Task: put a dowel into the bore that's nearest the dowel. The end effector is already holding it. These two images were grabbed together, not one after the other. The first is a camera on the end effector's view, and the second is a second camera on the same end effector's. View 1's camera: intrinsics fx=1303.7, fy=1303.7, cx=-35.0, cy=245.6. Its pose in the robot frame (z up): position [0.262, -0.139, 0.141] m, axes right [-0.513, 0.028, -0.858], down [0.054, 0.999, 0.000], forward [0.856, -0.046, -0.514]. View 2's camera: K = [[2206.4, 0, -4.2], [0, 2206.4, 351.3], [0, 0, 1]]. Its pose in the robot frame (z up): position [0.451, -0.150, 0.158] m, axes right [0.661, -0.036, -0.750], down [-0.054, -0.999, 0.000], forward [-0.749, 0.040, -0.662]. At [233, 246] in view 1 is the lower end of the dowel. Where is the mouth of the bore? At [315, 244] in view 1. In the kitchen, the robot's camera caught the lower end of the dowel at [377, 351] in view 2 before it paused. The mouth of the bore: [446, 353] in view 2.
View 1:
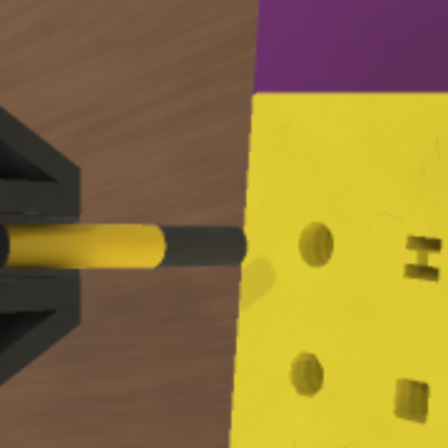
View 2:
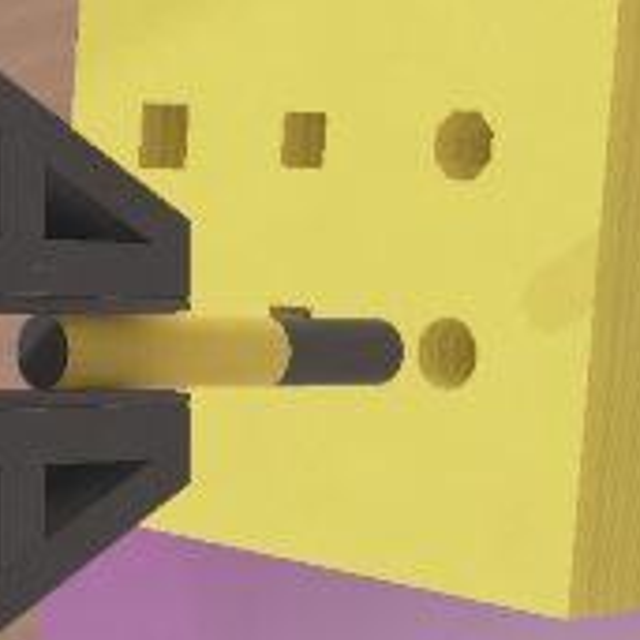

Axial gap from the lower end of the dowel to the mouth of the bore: 10 mm
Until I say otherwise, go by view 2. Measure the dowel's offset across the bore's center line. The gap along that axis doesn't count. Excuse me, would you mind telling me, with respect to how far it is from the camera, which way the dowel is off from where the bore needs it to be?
Too near the camera
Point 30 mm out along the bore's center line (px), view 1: [85, 244]
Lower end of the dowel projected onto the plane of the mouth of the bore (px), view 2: [471, 351]
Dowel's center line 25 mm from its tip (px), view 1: [31, 246]
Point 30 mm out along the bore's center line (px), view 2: [126, 354]
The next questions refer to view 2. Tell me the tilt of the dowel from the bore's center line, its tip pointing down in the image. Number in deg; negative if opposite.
0
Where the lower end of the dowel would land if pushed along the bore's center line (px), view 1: [302, 246]
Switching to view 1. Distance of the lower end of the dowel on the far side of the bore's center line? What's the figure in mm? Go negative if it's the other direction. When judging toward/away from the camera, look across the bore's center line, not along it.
2
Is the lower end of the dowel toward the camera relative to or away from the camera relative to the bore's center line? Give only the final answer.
Away
